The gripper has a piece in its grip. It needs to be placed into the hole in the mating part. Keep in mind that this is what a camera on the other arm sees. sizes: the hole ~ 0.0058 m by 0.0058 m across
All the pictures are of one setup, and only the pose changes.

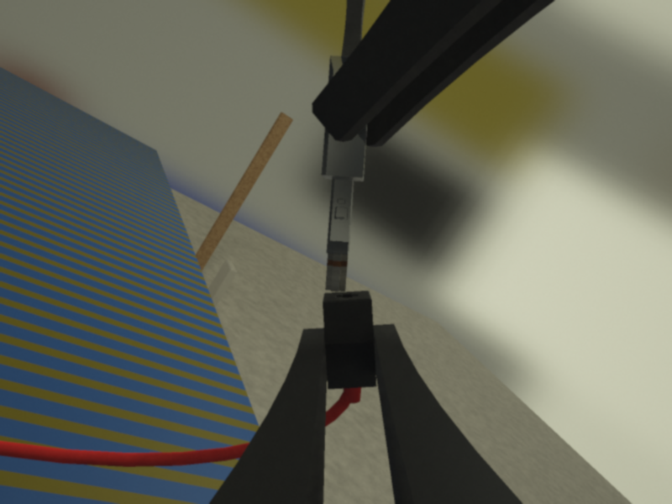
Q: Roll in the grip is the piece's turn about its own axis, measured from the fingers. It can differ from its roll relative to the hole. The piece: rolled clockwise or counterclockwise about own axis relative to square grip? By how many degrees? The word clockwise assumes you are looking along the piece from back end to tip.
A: 22° counterclockwise
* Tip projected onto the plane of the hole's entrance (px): [335, 296]
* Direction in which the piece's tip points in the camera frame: [-0.07, 1.00, 0.07]

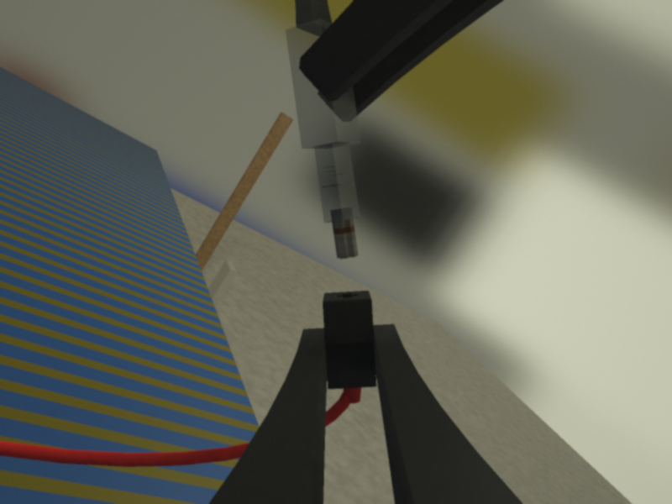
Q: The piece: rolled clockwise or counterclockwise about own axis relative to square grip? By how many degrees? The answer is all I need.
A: 18° clockwise
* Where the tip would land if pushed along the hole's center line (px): [349, 294]
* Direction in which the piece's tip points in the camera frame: [0.14, 0.98, 0.11]

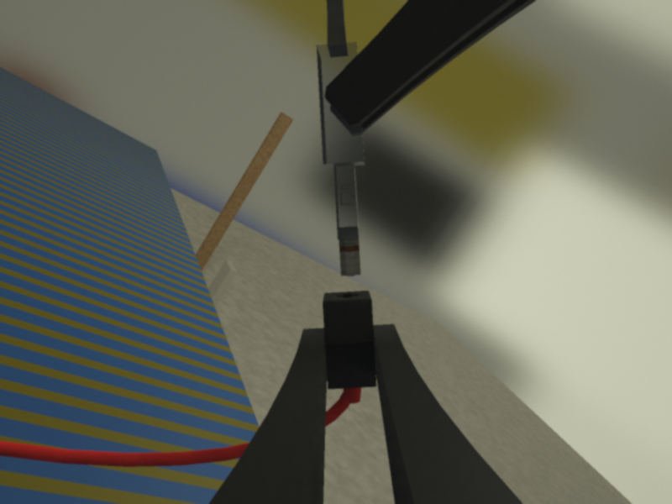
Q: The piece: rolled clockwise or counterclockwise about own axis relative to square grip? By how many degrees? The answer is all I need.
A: 0°
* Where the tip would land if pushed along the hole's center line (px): [351, 293]
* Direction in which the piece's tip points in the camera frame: [0.06, 0.99, 0.10]

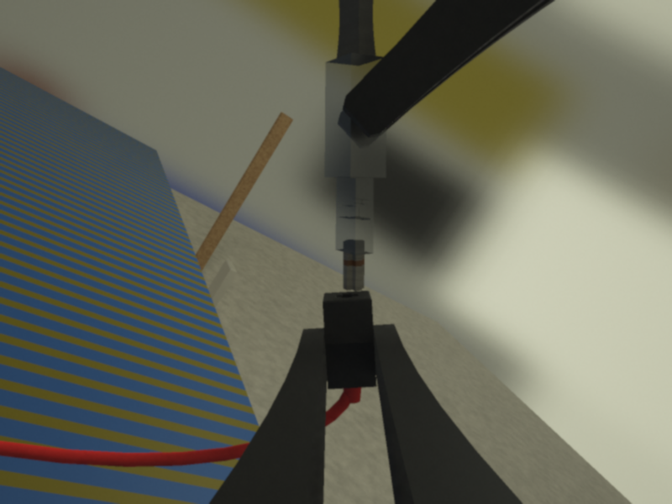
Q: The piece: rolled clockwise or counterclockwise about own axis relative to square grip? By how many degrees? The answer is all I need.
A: 26° counterclockwise
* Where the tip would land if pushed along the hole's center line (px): [353, 293]
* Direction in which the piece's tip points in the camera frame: [0.00, 0.99, 0.16]

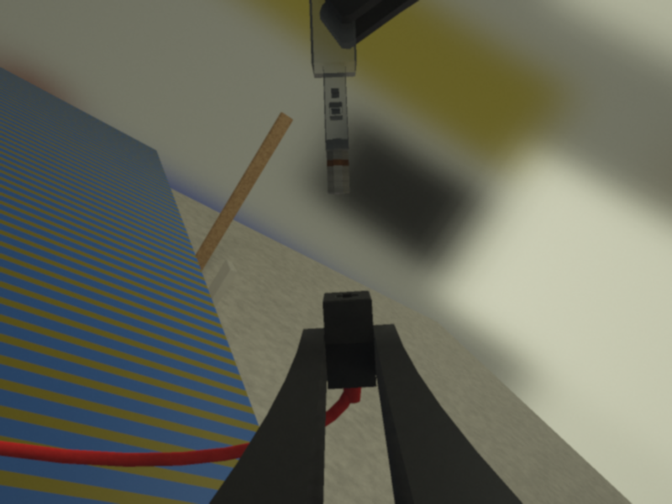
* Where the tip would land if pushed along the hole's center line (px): [345, 301]
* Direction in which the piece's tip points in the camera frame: [0.04, 1.00, 0.08]

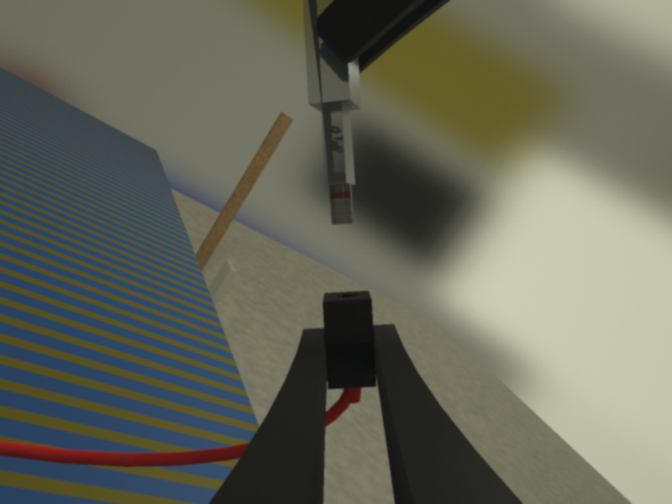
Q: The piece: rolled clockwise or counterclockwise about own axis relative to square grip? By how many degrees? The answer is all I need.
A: 13° clockwise
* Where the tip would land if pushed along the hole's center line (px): [347, 297]
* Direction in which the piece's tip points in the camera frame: [0.06, 1.00, 0.07]

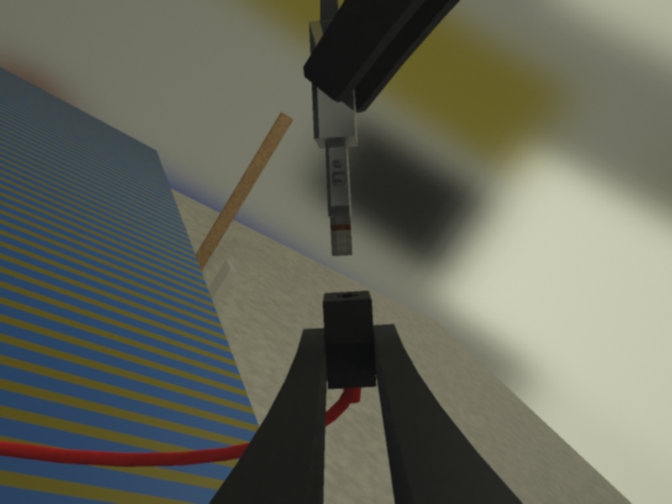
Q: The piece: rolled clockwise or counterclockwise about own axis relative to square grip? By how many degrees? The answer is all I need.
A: 12° counterclockwise
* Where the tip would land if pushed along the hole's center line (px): [344, 296]
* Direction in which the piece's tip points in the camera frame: [0.05, 1.00, 0.01]

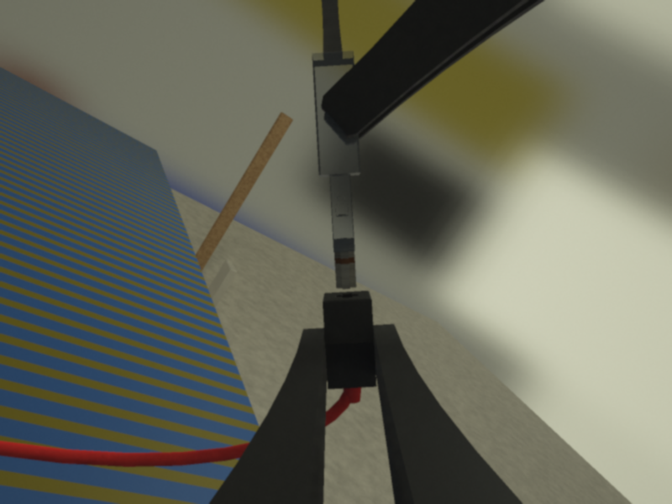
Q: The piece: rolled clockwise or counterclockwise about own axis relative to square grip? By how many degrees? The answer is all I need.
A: 0°
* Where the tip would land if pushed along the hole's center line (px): [346, 295]
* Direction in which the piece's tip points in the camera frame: [0.06, 0.99, 0.10]
